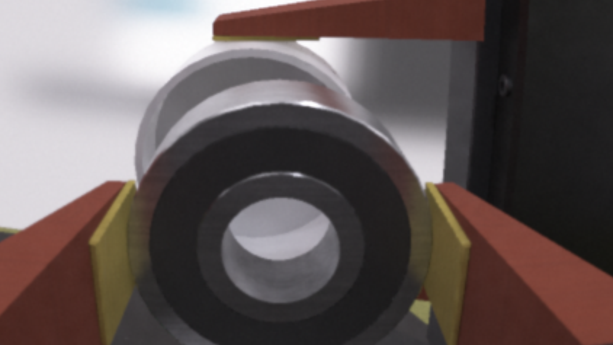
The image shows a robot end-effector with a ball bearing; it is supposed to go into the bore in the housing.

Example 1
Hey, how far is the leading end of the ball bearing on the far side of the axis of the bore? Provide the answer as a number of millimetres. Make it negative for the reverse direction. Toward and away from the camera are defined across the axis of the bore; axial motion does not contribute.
-2
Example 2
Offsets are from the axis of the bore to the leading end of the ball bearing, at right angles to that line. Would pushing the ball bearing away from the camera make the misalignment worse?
No
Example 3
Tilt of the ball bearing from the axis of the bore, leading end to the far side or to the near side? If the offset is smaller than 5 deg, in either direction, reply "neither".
neither
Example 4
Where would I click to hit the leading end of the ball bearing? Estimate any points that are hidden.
(278, 213)
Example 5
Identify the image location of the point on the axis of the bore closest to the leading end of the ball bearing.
(243, 222)
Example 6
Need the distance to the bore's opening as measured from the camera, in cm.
14.0 cm
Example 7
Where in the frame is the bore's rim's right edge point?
(361, 174)
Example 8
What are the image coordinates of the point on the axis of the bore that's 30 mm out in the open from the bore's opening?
(243, 224)
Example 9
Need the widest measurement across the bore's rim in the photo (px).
219 px
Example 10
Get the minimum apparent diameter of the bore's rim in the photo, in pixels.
206 px
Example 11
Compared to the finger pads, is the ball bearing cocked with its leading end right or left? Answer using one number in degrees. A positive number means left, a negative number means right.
+1
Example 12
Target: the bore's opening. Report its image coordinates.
(251, 166)
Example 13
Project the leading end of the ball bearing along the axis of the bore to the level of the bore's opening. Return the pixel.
(279, 159)
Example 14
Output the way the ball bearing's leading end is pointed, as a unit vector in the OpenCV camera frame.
[-0.02, -0.17, 0.99]
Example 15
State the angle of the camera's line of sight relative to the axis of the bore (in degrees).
19 deg
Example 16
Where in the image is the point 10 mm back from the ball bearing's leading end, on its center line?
(280, 238)
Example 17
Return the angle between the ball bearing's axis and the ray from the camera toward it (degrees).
23 deg
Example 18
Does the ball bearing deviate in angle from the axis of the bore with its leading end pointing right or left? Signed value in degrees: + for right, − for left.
-1
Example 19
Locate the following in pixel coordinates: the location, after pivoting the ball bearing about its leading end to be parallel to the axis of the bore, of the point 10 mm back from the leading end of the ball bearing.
(278, 239)
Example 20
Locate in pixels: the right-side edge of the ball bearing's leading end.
(412, 220)
